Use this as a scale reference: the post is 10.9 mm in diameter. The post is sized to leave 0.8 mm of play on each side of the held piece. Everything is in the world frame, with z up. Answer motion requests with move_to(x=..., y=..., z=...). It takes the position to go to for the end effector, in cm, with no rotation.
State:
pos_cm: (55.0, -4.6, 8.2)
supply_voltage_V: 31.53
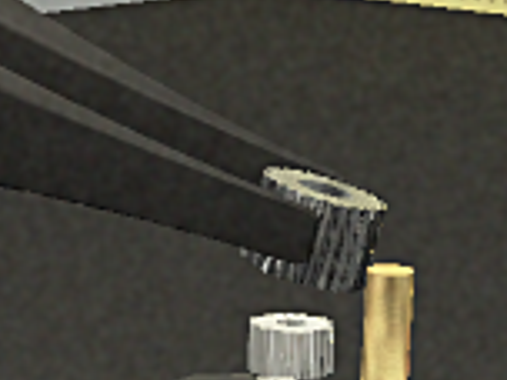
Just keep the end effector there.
move_to(x=55.0, y=-4.6, z=8.2)

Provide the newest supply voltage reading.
31.53 V
